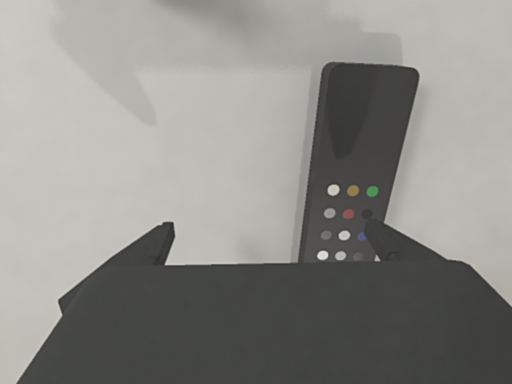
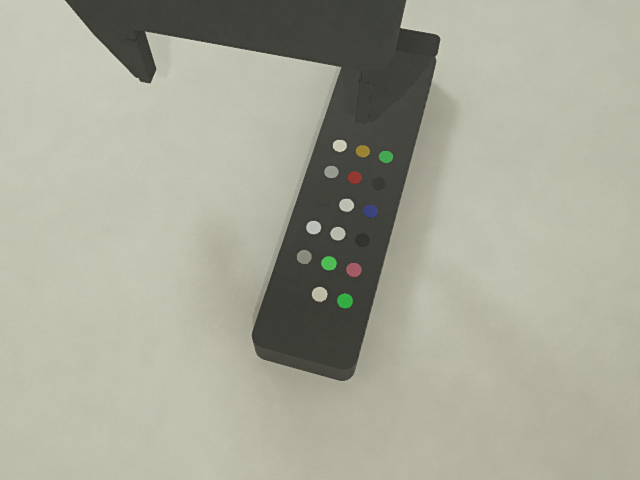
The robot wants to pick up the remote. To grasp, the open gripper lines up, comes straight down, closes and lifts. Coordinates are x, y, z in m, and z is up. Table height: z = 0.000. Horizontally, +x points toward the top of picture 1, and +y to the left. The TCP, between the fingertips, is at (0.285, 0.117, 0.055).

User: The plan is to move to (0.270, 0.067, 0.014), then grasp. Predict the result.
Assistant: It's held firmly, and lifts cleanly.

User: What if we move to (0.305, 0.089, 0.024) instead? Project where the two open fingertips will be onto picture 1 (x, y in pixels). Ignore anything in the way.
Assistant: (231, 171) and (399, 169)

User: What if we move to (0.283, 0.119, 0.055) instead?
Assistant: (171, 233) and (360, 229)
